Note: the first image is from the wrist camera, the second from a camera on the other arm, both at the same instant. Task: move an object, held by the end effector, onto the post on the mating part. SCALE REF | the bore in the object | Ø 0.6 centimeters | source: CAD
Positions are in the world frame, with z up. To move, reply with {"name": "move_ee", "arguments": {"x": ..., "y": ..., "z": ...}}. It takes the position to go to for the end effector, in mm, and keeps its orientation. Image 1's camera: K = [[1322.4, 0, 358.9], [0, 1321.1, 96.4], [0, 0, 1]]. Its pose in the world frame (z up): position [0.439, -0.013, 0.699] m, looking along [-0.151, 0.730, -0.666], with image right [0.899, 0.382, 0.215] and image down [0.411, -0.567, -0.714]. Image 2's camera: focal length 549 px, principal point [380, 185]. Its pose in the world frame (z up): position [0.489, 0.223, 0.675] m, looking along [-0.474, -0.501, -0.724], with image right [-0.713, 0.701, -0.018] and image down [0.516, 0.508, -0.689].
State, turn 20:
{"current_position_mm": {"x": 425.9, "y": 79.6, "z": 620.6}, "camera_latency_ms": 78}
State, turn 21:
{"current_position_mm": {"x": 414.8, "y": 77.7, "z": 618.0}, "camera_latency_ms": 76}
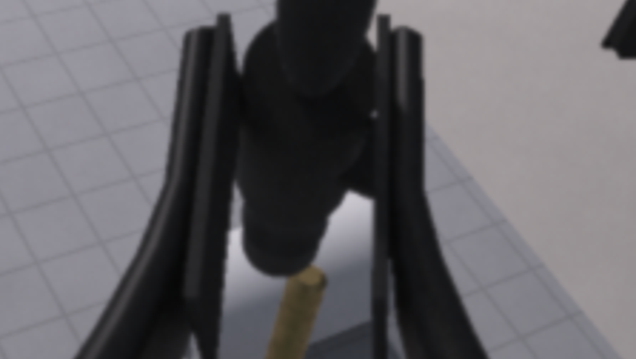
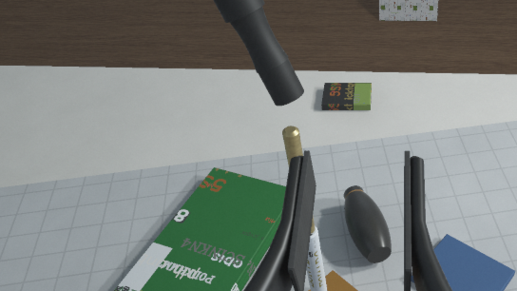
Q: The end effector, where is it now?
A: {"x": 414.8, "y": 77.7, "z": 618.0}
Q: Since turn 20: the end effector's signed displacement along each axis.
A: {"x": -11.1, "y": -1.9, "z": -2.6}
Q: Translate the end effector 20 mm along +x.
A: {"name": "move_ee", "arguments": {"x": 434.8, "y": 77.7, "z": 618.0}}
